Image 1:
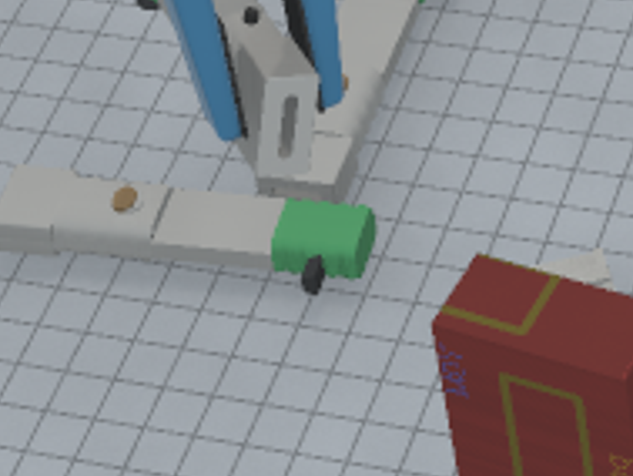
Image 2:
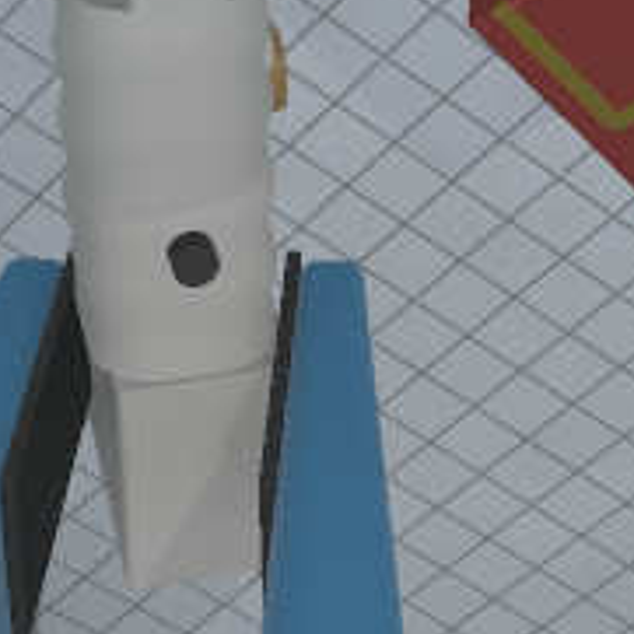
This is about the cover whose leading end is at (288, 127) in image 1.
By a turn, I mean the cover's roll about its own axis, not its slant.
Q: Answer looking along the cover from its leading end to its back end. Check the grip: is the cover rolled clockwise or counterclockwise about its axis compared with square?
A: clockwise
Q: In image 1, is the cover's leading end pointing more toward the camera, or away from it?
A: toward
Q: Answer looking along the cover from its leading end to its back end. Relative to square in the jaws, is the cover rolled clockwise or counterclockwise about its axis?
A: clockwise
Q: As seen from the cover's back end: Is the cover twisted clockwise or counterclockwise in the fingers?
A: counterclockwise
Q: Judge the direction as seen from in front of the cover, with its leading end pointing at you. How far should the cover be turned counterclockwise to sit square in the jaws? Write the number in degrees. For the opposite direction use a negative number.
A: 17
